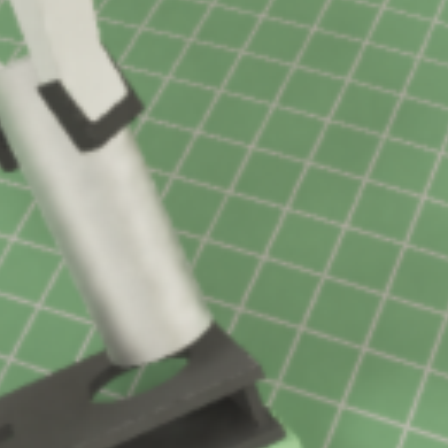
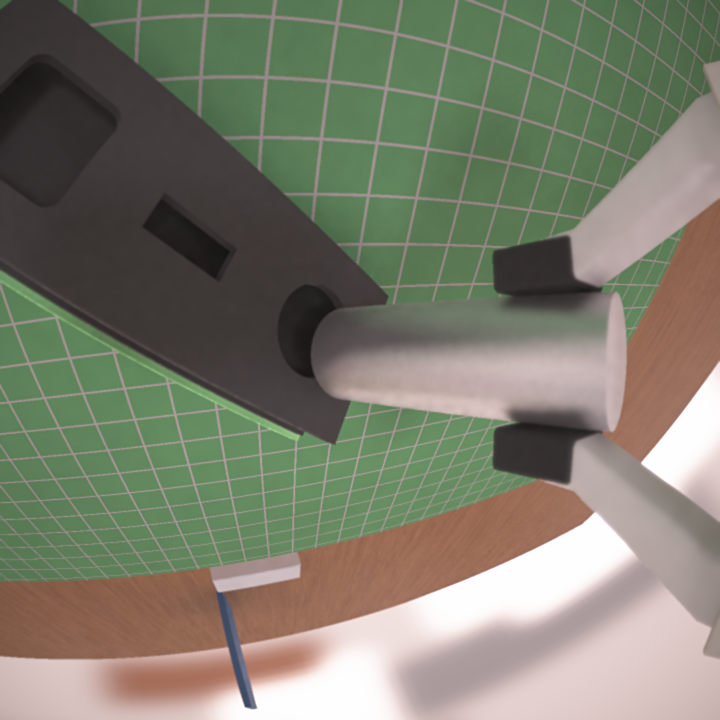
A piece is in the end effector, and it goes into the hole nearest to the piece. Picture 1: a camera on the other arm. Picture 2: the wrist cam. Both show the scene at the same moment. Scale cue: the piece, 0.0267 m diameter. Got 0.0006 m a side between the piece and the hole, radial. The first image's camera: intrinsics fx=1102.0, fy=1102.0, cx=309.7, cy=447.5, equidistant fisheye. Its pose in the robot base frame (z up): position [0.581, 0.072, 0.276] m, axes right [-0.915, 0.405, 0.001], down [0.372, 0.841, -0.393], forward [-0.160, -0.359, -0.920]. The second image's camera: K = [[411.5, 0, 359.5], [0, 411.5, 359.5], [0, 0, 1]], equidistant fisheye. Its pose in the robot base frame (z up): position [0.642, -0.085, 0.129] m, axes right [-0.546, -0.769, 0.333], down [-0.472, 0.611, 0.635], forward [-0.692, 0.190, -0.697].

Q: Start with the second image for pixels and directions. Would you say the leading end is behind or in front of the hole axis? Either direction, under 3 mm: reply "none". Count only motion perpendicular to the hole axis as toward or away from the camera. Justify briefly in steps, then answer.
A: The second image: leading end at (346, 353), hole at (315, 330)
The first image: leading end at (161, 337), hole at (137, 372)
Let g be the gap along the axis, d the offset away from the second image's camera, and s the offset downward in the second image
s ≈ 6.5 mm
In the second image it looks 9.1 mm out along the axis: 0.67 g + 0.74 d - 0.03 s = 9.1
In the first image it looks 5.7 mm out along the axis: 0.94 g + 0.17 d - 0.29 s = 5.7
Solving: g = 6.9 mm, d = 6.3 mm
Final answer: Behind

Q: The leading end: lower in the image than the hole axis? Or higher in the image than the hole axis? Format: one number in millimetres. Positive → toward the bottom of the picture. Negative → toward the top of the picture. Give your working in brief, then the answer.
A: Leading end at (346, 353), hole at (315, 330)
Gap along the axis ≈ 6.9 mm
Pushed straight in, it lands at (330, 352)
Its miss has a component of 21.7 px toward the bottom of the picture
Scale that way ≈ 3.34 px/mm
Offset = 21.7 / 3.34 = 6.5 mm
Final answer: 6.5

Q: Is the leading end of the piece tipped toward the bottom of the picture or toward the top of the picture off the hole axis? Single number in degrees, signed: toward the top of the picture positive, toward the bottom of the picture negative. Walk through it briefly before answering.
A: Leading end at (346, 353)
50 mm back along its center line: (506, 358)
If it were straight, that would be at (510, 362)
The difference has a component of 4.5 px toward the top of the picture
At about 4.56 px/mm, that's 4.5 / 4.56 = 1.0 mm
Its rear end leans asin(1.0 / 50) = 1° that way, so its leading end points toward the bottom of the picture
Final answer: -1

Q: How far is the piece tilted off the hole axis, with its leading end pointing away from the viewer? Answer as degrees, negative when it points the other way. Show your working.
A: If it were straight, the piece would be seen about 46° from end-on
It's seen about 44° from end-on
Its rear end leans 46 - 44 = 2° toward the viewer, so its leading end points away from the viewer
Final answer: 2

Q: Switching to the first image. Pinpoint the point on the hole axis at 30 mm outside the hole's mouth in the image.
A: (92, 263)

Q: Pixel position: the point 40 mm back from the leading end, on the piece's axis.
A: (94, 190)

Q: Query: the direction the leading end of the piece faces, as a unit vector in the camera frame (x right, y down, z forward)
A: [0.34, 0.82, 0.46]

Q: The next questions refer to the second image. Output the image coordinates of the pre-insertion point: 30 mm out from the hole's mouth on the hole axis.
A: (397, 330)

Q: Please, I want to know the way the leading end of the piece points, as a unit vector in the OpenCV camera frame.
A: [-0.71, -0.03, 0.70]

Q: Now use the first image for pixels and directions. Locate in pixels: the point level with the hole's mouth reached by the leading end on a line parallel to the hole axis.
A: (171, 362)

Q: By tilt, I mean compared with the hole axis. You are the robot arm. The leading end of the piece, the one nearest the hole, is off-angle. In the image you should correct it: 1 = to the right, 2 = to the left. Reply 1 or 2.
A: 2

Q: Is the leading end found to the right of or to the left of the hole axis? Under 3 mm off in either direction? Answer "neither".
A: Right
